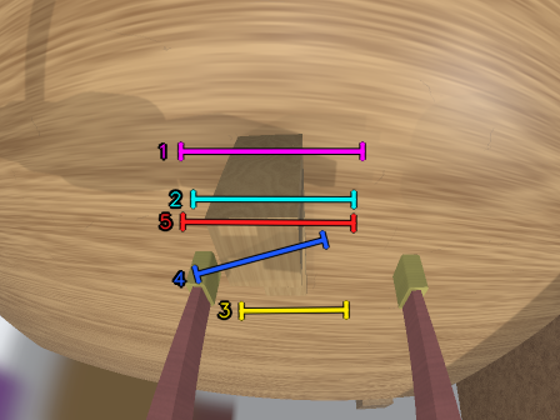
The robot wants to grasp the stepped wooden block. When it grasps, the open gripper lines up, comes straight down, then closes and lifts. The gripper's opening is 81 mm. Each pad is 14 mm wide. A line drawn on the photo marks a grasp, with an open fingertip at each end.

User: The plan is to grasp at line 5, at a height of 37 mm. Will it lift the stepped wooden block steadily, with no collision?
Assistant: Yes
